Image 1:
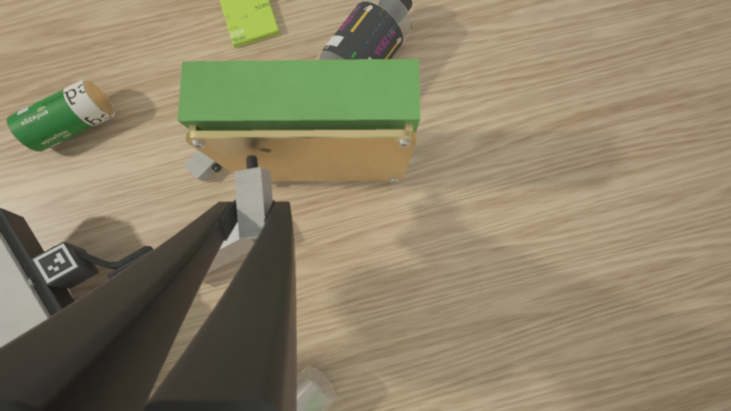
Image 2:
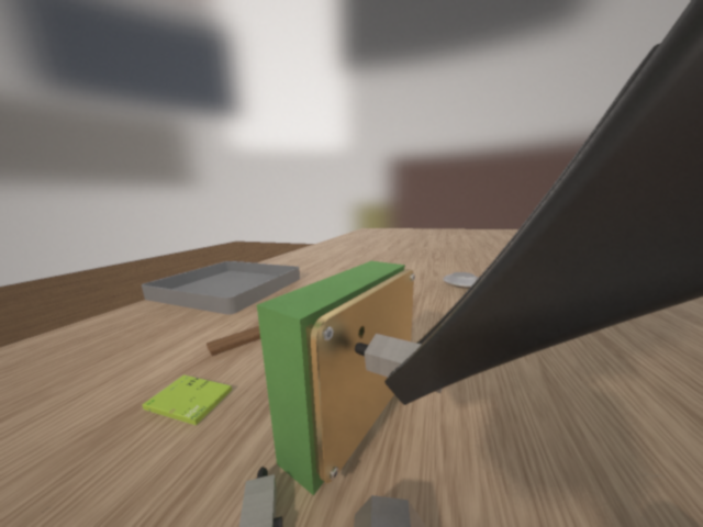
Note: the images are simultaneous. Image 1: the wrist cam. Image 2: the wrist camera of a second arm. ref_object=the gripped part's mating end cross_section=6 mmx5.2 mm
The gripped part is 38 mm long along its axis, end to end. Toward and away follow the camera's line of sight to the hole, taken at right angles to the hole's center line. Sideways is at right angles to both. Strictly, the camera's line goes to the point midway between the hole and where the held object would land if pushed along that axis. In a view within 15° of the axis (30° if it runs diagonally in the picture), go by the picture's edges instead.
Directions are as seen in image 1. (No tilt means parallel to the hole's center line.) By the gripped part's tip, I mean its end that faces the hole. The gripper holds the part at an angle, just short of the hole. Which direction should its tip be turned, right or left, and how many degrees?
Right, 7 degrees

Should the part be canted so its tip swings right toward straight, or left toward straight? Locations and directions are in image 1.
Right

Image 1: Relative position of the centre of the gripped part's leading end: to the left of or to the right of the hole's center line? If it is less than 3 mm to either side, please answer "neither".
left

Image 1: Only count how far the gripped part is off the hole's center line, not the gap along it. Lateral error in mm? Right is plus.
-6.0 mm

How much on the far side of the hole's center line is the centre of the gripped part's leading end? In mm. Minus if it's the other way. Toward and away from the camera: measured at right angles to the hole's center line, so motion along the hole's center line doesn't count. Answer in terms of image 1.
5.9

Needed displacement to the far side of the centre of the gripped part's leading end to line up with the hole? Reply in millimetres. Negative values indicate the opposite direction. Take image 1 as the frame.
-5.9
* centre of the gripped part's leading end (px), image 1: (251, 156)
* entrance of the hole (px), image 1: (265, 150)
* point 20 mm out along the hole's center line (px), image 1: (263, 193)
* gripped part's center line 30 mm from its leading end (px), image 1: (256, 220)
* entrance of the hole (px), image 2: (361, 331)
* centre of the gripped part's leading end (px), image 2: (356, 347)
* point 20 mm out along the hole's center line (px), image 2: (401, 344)
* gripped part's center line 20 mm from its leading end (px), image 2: (399, 359)
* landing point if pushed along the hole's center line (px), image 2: (353, 346)
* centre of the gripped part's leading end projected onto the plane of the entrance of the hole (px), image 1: (251, 152)
